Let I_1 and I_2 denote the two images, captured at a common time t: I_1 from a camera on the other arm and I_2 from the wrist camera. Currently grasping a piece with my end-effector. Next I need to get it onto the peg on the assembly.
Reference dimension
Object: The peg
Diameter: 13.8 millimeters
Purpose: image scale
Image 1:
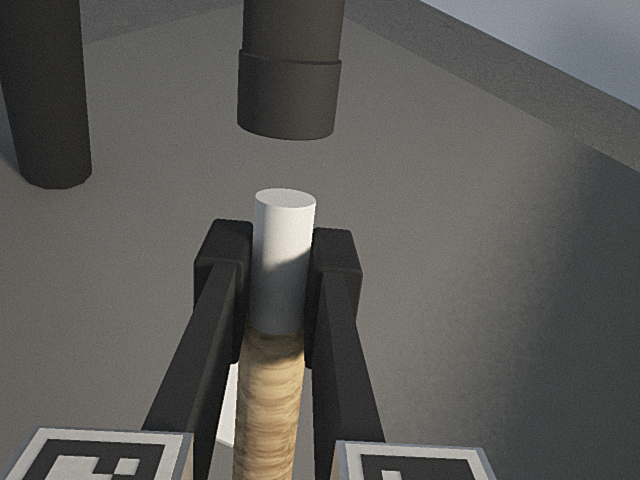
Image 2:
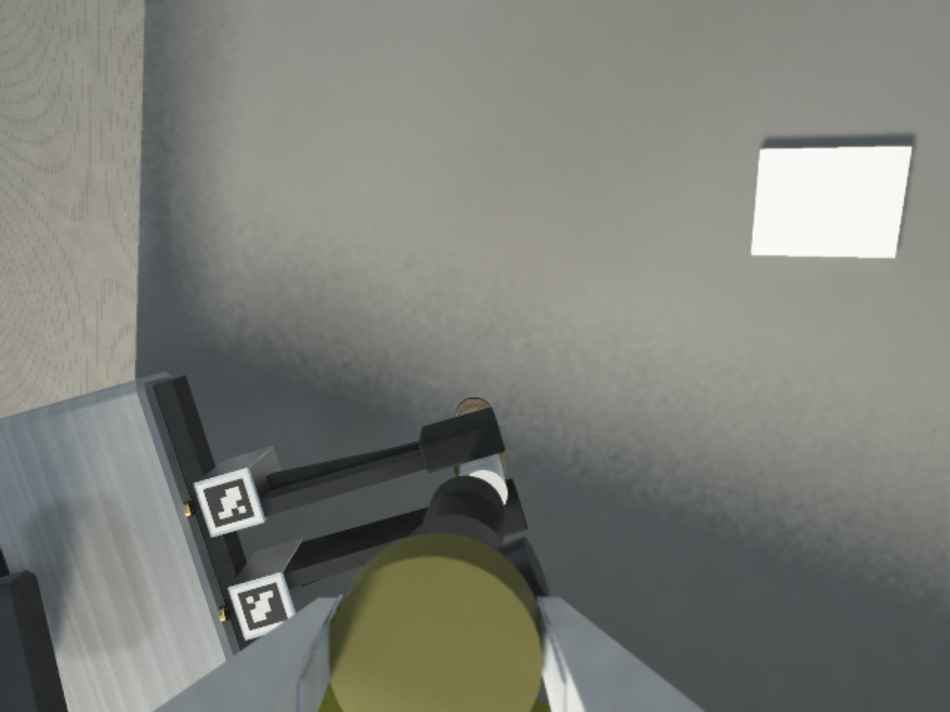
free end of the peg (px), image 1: (285, 197)
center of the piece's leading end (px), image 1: (285, 126)
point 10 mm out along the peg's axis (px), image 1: (289, 154)
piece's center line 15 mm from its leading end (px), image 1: (291, 49)
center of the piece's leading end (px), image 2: (466, 512)
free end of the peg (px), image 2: (483, 493)
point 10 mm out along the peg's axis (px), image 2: (484, 504)
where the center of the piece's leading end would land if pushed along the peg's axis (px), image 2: (466, 494)
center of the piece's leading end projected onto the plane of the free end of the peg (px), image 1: (279, 203)
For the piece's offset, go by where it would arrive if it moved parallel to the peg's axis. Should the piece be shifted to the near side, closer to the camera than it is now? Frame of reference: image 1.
No
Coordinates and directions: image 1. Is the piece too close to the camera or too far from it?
Too close
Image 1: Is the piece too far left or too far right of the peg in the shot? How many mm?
Left, 1.3 mm
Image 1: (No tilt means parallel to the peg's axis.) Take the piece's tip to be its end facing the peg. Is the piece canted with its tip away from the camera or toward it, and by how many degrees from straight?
Tip away from the camera, 5°
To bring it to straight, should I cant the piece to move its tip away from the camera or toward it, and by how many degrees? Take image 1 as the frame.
Tip toward the camera, 5°
